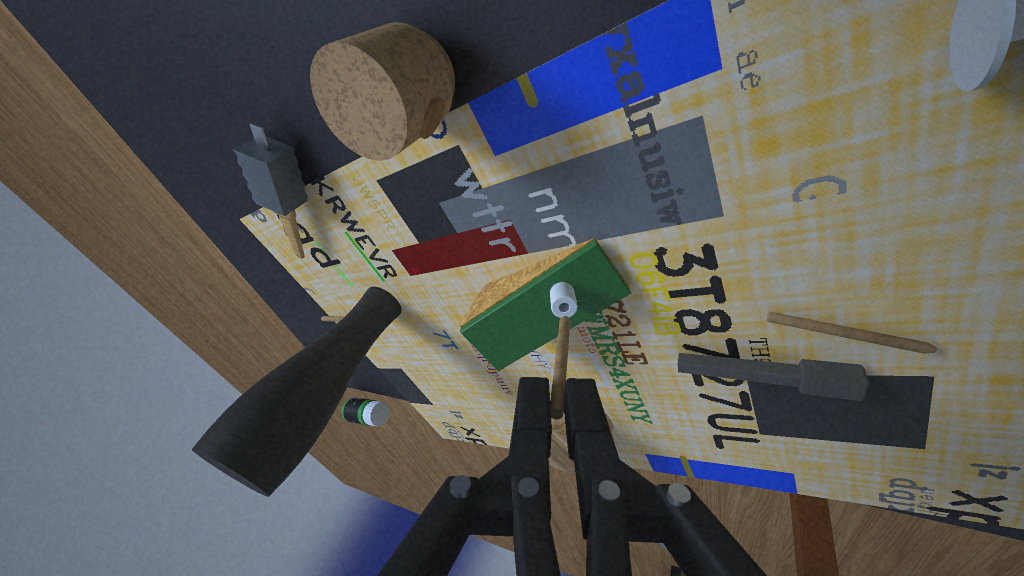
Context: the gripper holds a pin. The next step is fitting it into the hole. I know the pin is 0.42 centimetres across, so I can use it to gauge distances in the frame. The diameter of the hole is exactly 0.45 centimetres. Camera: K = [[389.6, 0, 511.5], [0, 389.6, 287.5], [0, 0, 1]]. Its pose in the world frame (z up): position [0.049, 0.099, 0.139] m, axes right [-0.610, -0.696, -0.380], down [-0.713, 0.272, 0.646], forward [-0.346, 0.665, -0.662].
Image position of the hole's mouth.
(564, 307)

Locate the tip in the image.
(565, 318)

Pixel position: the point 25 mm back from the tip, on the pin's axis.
(561, 355)

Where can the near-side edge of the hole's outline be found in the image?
(563, 303)

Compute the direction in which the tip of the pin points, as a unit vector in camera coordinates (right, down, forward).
[0.17, -0.46, 0.87]

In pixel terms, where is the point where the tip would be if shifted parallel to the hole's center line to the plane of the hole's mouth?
(564, 310)

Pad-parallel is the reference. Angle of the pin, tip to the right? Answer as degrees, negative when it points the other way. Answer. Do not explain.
7.4

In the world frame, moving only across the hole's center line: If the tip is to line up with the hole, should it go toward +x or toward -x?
+x

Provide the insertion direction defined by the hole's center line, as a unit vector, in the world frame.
[0.00, 0.43, -0.90]

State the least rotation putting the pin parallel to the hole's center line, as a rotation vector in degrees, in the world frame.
[6, -4, -2]

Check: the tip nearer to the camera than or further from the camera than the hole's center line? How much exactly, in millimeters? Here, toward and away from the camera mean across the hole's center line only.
Further, 1.2 mm

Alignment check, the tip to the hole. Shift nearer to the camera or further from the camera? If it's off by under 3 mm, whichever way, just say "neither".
neither

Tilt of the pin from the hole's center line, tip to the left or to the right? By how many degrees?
Right, 7.3 deg

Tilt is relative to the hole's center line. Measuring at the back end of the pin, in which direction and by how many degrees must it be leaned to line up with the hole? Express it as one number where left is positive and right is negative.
-7.3°

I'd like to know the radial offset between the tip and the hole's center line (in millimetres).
1.2 mm
